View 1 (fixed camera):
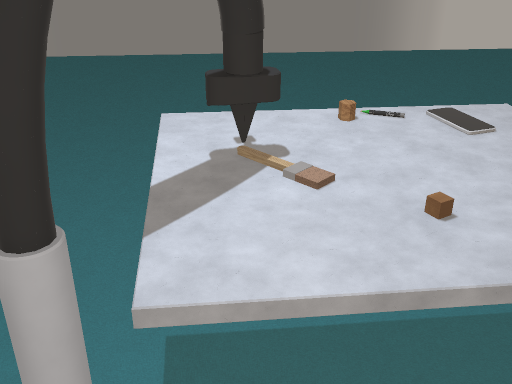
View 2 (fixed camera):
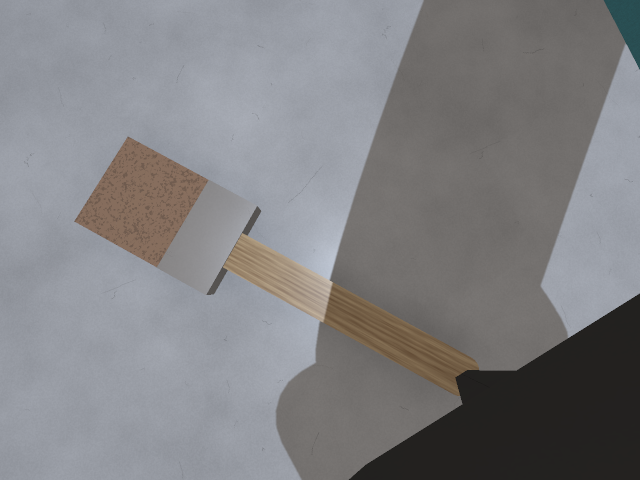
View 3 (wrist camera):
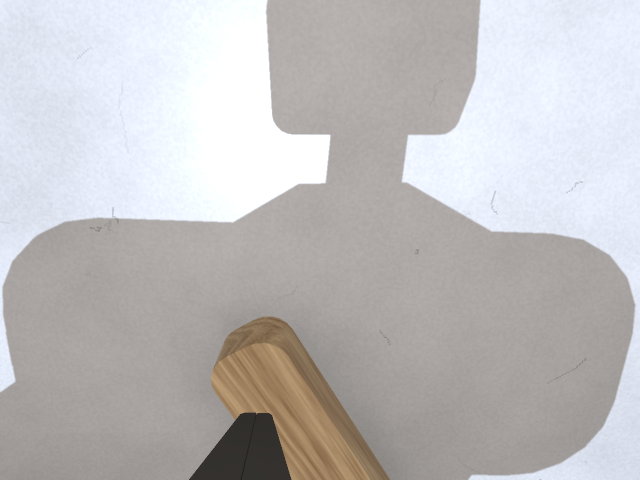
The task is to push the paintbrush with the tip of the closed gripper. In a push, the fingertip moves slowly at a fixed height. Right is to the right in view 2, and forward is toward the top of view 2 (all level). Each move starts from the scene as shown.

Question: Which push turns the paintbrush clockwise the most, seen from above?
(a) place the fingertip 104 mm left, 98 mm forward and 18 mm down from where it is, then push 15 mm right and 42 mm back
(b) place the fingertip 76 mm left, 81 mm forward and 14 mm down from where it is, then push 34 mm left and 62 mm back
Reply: (b)

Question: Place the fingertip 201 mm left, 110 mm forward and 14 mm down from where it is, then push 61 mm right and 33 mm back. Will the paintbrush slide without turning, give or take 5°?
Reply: Yes.

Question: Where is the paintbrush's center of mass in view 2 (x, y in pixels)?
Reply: [245, 256]

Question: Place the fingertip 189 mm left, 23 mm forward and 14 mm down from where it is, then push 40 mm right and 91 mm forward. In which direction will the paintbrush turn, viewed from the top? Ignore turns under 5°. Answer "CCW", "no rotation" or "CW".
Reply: CW

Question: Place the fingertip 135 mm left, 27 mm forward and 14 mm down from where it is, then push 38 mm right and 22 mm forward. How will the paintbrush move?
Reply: It slides along with almost no turn.

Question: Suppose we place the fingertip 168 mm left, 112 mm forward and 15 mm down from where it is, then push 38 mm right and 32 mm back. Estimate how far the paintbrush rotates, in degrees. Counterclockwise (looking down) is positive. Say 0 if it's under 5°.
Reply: 0

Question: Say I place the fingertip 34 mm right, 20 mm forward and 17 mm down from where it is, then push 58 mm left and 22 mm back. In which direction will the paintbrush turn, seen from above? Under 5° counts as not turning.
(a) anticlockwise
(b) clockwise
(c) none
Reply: b

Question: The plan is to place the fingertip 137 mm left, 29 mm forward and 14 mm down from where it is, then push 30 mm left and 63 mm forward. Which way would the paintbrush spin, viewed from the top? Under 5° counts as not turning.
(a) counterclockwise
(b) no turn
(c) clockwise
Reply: c

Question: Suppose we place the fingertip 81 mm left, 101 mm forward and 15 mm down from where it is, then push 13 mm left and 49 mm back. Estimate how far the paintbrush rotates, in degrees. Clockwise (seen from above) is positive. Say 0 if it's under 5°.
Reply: 0
